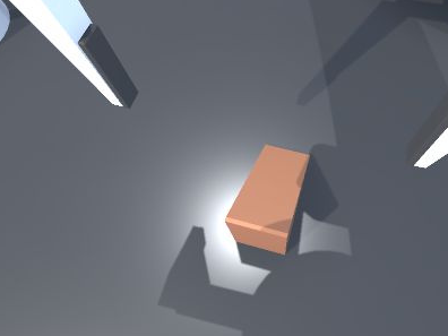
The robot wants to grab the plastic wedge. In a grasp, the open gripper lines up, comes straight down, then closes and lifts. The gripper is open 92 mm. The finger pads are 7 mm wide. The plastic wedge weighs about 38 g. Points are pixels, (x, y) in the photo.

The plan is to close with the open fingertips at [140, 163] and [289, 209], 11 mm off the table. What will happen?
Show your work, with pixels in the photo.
Way in: a finger hits the plastic wedge at [292, 204].
Answer: A finger hits the plastic wedge on the way in.
